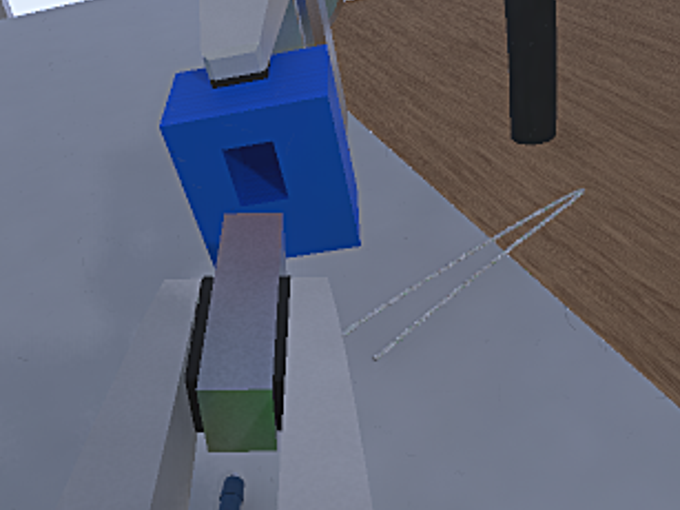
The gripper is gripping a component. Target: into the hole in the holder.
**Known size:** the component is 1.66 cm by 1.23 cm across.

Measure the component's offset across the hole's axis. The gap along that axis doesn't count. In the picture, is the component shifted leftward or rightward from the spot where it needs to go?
It's shifted rightward.
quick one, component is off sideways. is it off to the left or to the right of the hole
to the right
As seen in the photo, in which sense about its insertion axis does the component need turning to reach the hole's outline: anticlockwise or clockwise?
anticlockwise
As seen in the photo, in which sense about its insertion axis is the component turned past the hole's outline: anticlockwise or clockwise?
clockwise
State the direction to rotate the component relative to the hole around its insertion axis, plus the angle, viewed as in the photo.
counterclockwise, 10.9°
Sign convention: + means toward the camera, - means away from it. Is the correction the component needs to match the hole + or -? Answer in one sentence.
The correction is -.
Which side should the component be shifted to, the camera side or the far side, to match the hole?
The far side, 1.4 mm.
